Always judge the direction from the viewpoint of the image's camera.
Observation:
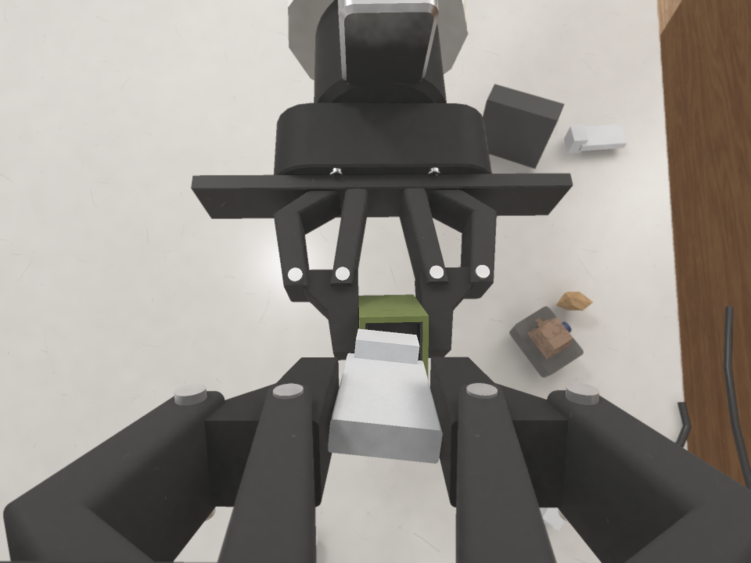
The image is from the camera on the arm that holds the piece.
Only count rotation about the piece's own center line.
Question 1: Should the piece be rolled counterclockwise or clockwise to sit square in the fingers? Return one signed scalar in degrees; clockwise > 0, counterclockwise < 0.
-6
